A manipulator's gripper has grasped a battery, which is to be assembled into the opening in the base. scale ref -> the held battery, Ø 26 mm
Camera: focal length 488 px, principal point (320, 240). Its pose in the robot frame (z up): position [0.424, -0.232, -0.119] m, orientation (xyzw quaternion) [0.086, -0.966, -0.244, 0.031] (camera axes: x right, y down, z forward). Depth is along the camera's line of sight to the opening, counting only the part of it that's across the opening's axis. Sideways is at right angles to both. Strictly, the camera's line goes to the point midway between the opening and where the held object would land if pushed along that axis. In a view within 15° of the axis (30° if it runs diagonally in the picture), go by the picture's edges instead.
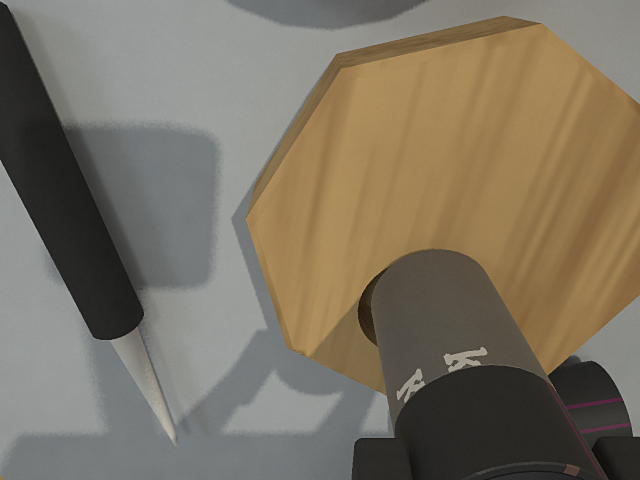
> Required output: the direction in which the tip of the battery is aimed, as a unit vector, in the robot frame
[0.00, 0.00, -1.00]
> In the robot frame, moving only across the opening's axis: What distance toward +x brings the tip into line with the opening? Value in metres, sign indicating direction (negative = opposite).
0.002
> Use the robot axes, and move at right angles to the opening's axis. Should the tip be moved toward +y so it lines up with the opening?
yes
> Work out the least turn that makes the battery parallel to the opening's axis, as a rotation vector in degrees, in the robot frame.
[0, 0, 0]
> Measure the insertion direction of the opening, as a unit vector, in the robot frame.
[0.00, 0.00, -1.00]
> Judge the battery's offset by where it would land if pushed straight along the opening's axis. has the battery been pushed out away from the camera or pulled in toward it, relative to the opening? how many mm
pulled in toward the camera, 2 mm
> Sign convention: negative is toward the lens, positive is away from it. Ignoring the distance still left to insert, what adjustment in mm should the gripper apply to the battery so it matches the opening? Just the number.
2
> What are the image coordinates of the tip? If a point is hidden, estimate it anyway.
(430, 300)
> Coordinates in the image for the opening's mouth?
(418, 309)
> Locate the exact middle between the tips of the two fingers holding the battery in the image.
(493, 457)
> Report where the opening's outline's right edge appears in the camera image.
(477, 291)
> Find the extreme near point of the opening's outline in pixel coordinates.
(400, 261)
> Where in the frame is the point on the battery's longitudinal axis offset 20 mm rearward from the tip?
(454, 365)
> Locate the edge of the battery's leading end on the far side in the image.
(445, 343)
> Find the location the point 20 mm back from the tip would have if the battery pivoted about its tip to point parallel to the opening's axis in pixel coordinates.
(454, 365)
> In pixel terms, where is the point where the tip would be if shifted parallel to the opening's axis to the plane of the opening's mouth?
(429, 297)
